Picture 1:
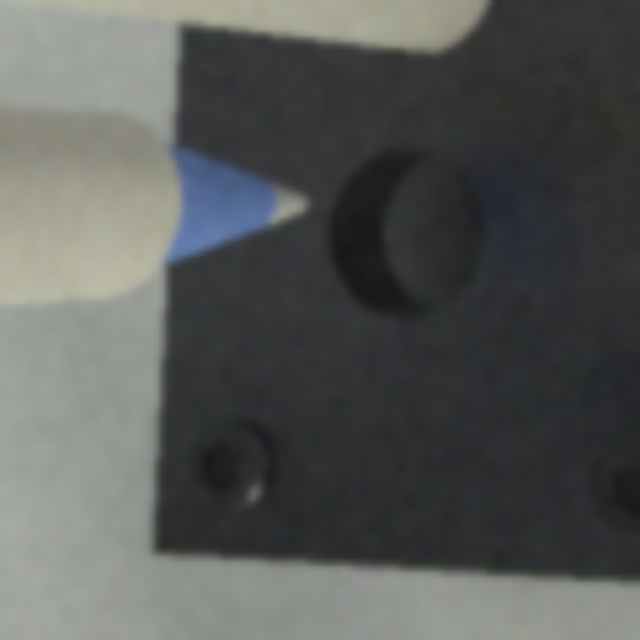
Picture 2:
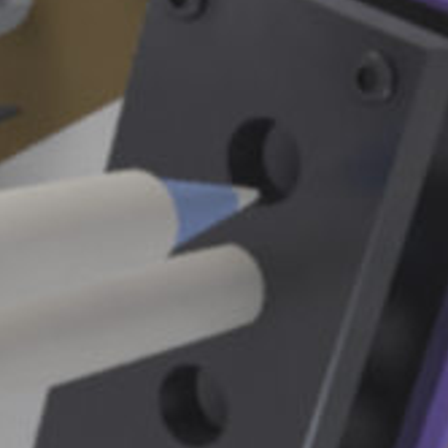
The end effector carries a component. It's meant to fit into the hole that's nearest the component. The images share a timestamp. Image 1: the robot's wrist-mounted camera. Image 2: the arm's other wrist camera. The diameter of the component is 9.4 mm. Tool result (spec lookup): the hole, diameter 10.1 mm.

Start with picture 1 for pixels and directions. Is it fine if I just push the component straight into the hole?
Not yet. Move the component 1.8 mm toward the bottom of the picture and 3.8 mm nearer to the camera. Then guide it straight in.
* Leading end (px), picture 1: (299, 203)
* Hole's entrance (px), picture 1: (406, 232)
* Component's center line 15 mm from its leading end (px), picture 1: (155, 203)
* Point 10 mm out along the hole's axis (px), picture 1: (327, 235)
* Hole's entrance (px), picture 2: (263, 161)
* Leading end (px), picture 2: (254, 194)
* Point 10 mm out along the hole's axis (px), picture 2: (208, 169)
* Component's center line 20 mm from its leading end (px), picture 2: (137, 219)
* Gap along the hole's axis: 6.1 mm
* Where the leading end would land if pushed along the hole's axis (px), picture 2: (286, 188)
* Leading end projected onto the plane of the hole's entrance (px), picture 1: (348, 203)
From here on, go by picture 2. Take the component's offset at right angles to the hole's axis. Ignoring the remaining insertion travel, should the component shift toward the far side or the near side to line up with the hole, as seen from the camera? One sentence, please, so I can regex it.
It should shift toward the far side.
